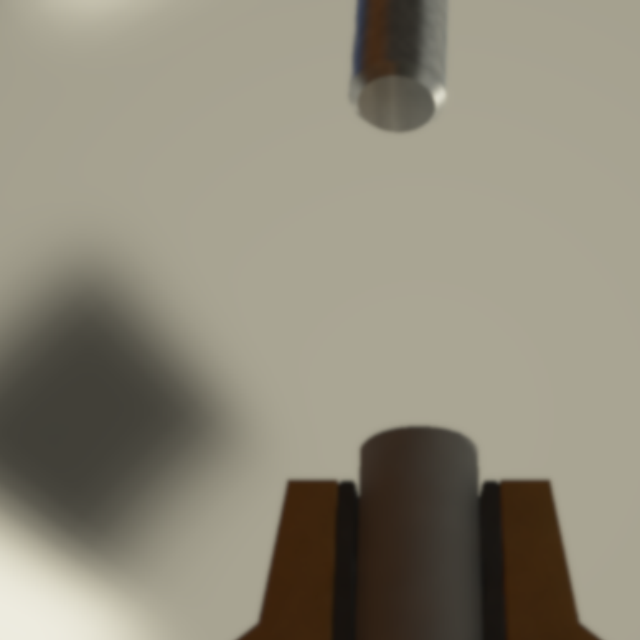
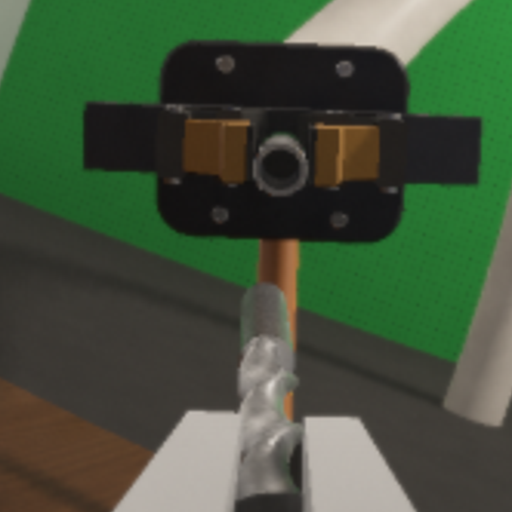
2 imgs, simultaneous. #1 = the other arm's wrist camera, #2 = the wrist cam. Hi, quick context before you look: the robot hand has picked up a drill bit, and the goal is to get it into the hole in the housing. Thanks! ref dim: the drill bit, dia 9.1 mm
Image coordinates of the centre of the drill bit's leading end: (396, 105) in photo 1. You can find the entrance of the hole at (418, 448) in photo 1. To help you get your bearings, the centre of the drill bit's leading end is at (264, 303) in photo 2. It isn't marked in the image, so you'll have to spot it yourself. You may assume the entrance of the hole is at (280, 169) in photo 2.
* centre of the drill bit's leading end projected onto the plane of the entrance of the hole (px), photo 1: (393, 325)
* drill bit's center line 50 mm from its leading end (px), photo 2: (267, 370)
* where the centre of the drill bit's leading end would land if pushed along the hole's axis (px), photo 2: (266, 280)

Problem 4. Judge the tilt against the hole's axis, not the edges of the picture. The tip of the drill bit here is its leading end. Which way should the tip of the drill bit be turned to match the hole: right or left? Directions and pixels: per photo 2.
Right

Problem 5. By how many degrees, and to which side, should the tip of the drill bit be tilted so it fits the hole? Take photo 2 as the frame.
2.0° to the right

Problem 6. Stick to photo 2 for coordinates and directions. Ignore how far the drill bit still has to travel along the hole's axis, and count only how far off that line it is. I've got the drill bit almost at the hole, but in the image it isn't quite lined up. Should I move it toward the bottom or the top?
top

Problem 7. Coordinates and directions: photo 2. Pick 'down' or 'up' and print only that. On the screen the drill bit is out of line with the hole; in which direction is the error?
down
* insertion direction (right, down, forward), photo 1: [0.00, 0.91, -0.42]
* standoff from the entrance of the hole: 23.5 mm
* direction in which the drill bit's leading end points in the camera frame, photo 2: [0.00, -0.06, 1.00]
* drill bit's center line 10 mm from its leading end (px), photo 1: (401, 26)
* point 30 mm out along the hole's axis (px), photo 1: (418, 217)

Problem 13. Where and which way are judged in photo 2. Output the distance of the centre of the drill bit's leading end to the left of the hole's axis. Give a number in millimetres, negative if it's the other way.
3.1

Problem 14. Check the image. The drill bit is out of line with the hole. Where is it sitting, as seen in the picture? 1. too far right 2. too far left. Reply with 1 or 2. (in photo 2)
2
